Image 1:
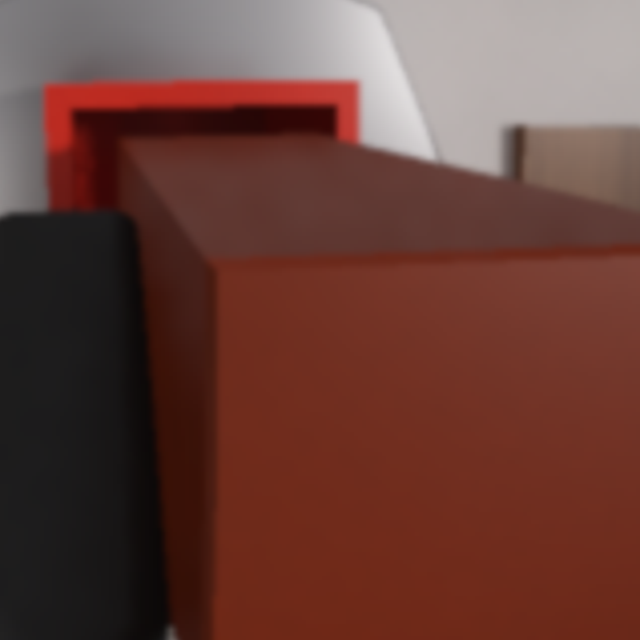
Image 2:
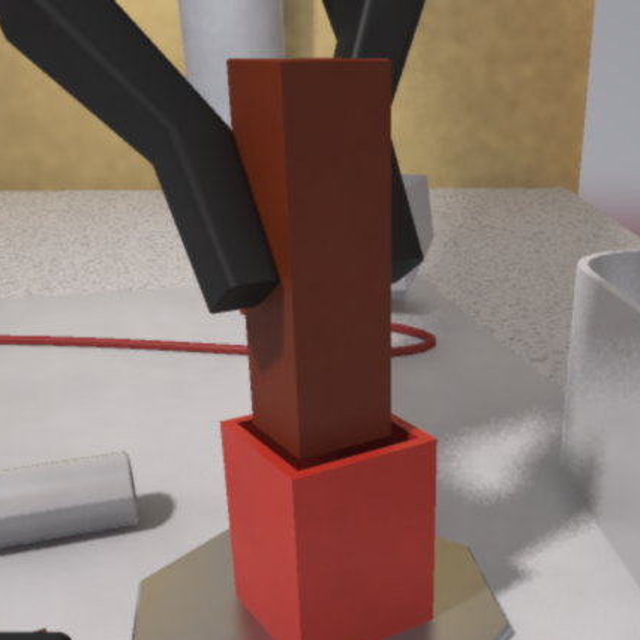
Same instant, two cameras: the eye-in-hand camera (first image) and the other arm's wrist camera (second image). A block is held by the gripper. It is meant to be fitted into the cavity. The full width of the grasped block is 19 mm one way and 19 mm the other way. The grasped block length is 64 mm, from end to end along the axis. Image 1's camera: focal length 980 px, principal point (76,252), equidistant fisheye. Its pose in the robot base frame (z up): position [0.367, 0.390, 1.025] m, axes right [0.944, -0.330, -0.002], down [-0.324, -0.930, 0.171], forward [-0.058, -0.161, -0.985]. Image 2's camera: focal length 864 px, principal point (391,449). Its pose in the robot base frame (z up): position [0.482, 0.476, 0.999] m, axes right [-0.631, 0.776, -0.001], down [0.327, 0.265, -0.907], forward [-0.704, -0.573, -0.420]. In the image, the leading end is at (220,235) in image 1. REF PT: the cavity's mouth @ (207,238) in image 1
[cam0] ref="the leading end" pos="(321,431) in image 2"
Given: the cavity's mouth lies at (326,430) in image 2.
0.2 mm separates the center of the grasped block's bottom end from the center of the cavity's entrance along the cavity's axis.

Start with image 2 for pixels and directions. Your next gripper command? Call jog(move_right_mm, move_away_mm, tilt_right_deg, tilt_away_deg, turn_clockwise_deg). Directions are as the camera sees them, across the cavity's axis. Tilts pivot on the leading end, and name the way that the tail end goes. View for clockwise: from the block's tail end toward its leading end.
jog(0.9, 0.8, 0, 0, 0)
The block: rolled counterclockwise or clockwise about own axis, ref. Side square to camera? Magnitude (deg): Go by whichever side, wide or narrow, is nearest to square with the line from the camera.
counterclockwise, 28°
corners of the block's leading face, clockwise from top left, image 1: (117,138), (317,134), (316,328), (122,335)
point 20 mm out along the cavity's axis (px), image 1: (242,280)
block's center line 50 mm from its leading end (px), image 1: (373,403)
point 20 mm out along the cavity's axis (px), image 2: (322,327)
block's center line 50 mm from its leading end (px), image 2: (310,151)
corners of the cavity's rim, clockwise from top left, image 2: (236,422), (349,396), (419,437), (297,471)
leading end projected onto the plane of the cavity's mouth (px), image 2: (321,432)
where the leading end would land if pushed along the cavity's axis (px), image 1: (220,235)
